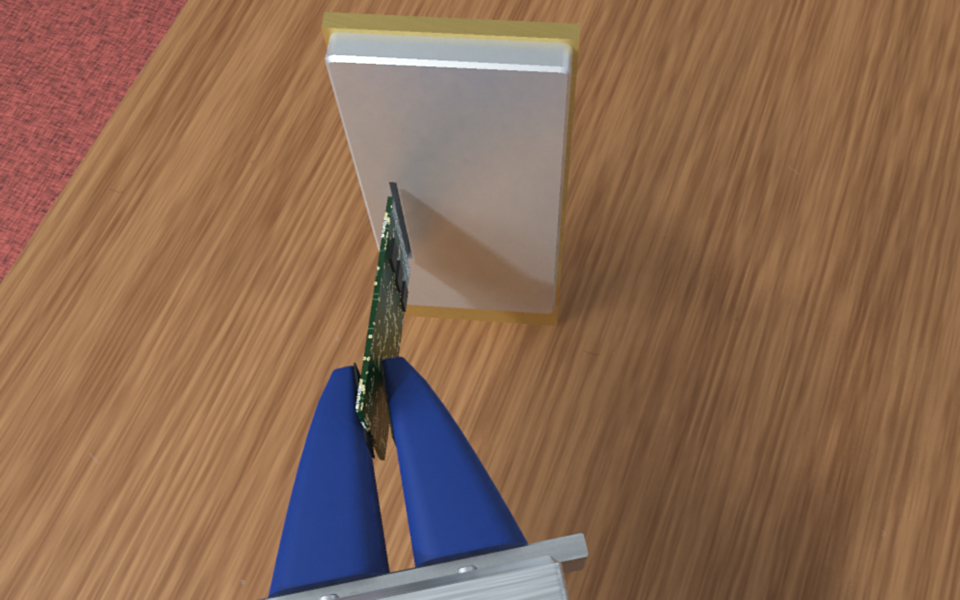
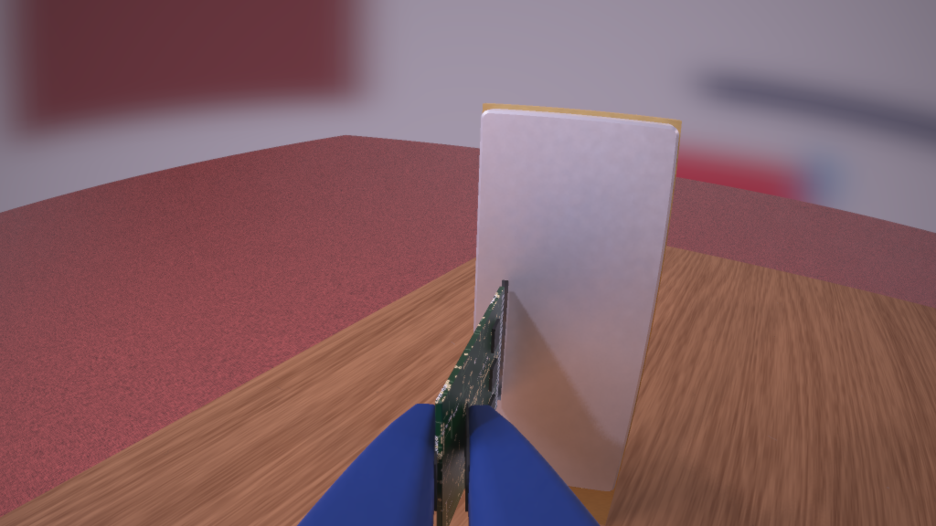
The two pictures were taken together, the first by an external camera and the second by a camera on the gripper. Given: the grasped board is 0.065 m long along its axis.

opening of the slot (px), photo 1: [401, 223]
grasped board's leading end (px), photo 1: [399, 235]
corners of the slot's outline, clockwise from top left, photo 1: [388, 181], [396, 182], [413, 258], [406, 258]
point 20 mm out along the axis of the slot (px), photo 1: [393, 280]
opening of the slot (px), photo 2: [501, 343]
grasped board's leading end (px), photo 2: [498, 349]
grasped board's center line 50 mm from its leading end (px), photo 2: [456, 442]
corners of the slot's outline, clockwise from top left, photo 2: [502, 279], [508, 280], [500, 400], [494, 399]
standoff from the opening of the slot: 4 mm
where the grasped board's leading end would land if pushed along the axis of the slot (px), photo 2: [501, 343]
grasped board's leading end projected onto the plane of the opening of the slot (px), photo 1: [401, 223]

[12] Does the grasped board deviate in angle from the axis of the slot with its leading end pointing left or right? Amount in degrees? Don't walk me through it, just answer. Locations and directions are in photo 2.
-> 0°
